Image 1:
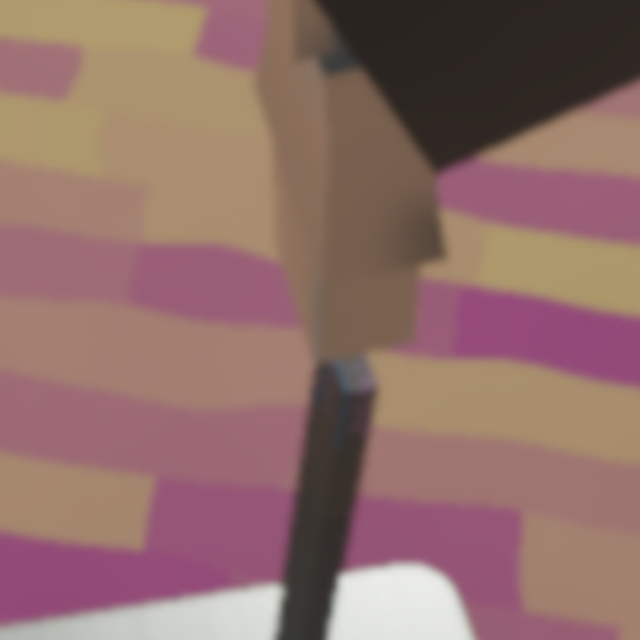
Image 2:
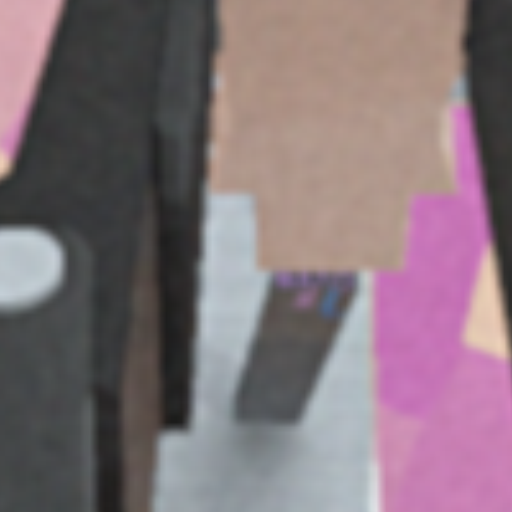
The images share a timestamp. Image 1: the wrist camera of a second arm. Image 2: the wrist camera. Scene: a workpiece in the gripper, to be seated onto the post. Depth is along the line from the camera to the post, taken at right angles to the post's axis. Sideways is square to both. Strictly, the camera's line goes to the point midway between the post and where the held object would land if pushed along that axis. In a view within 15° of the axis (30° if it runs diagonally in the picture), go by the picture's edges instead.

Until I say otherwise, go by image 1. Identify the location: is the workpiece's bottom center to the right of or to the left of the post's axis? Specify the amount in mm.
Left, 1.3 mm

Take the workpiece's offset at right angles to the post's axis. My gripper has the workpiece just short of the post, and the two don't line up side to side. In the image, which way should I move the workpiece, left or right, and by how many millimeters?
Right, 1.3 mm

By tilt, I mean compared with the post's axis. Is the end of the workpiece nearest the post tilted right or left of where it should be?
right

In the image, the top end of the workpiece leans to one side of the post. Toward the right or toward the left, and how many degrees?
Toward the left, 5°

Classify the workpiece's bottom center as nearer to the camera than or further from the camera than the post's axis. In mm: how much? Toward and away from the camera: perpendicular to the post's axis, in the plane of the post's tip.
Nearer, 0.5 mm

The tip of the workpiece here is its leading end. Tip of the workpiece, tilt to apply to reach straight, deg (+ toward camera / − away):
8°

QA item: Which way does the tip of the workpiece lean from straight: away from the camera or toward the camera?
The tip leans 8° away from the camera.

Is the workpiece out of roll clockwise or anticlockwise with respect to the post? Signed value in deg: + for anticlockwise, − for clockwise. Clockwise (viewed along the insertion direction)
0
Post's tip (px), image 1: (349, 355)
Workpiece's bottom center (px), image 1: (343, 291)
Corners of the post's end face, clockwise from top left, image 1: (320, 325), (353, 320), (379, 387), (345, 392)
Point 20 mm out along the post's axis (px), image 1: (380, 176)
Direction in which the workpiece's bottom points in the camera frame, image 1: [0.09, 0.54, 0.84]
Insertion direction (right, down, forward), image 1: [-0.02, 0.64, 0.76]
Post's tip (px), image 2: (318, 271)
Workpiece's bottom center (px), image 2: (329, 227)
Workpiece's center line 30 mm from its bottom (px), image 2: (337, 45)
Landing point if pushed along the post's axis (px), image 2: (318, 256)
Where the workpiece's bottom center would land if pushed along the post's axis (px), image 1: (332, 357)
